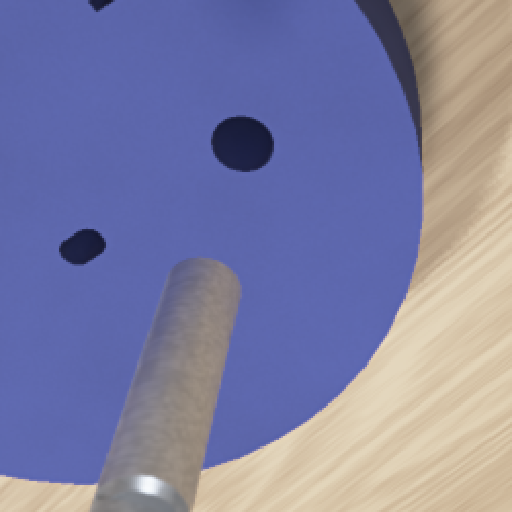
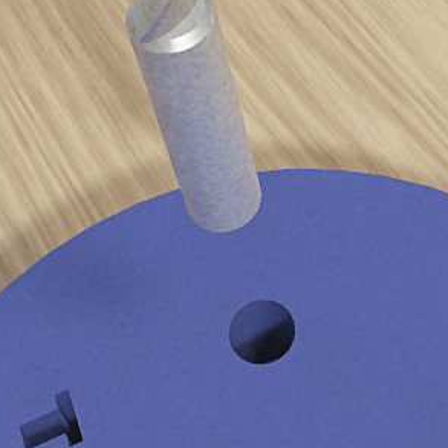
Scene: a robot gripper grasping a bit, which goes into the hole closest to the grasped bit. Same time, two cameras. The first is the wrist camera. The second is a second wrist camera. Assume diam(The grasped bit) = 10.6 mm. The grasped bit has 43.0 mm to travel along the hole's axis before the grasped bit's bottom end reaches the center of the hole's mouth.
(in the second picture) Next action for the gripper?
It's lined up and straight, so slide it straight in.

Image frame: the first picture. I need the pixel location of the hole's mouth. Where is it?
(242, 144)

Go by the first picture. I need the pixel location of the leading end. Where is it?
(204, 284)

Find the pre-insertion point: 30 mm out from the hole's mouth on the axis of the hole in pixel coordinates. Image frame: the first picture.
(217, 235)

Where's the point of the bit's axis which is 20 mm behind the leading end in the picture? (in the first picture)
(179, 375)

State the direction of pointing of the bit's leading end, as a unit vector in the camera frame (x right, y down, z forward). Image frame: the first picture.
[0.00, -0.49, 0.87]

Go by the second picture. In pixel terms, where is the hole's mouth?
(262, 331)

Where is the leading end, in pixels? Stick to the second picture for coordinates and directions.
(224, 201)

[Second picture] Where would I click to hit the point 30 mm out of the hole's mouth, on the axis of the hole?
(237, 245)

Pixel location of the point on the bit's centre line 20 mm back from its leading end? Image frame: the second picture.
(202, 123)

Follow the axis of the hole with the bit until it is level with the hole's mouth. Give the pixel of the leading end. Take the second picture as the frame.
(262, 331)

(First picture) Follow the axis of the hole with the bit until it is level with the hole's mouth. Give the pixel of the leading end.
(242, 144)
